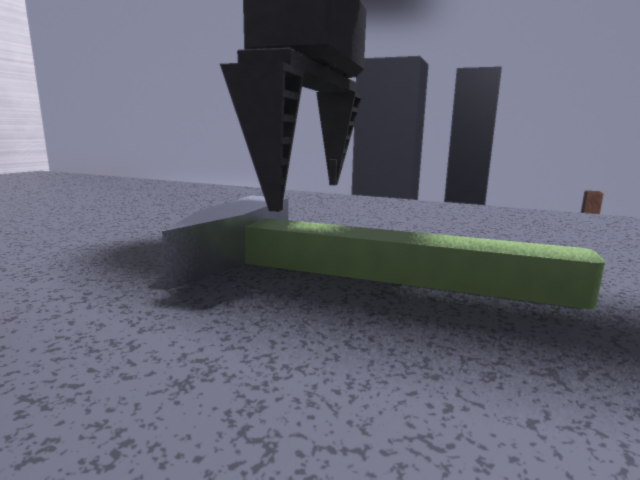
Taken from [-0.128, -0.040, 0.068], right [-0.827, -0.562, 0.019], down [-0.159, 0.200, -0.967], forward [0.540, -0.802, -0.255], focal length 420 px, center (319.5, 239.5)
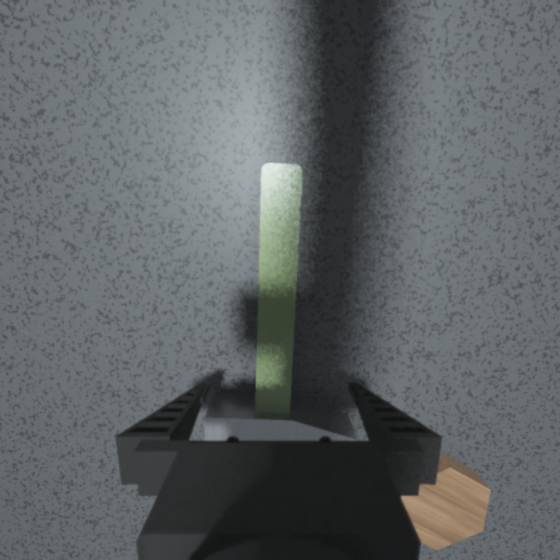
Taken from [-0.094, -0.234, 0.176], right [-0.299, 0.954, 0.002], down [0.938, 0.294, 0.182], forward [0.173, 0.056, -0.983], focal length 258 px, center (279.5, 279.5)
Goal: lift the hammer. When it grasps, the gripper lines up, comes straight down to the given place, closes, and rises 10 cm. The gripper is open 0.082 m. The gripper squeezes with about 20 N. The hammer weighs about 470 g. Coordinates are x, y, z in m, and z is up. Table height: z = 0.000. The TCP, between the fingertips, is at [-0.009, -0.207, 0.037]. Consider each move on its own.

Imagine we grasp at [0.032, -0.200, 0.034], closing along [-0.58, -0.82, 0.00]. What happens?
The fingers miss it, and close on air.

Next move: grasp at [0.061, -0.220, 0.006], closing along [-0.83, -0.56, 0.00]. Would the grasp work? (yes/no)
yes

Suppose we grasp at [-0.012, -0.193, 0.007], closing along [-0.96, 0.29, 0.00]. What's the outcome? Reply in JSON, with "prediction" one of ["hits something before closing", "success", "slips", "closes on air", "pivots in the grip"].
{"prediction": "hits something before closing"}

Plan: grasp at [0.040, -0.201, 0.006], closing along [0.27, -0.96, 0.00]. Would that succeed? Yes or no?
No

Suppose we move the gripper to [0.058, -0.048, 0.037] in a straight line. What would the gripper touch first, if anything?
Nothing

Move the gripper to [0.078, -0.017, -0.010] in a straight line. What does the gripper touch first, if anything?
The hammer

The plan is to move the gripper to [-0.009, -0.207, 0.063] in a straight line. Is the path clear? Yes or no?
Yes
